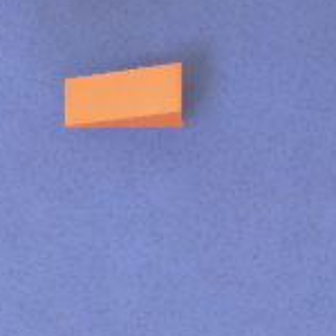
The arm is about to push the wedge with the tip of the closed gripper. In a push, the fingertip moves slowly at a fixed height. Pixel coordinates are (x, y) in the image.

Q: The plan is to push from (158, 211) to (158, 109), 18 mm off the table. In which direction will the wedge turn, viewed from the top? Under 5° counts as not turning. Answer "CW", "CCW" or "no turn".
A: CCW
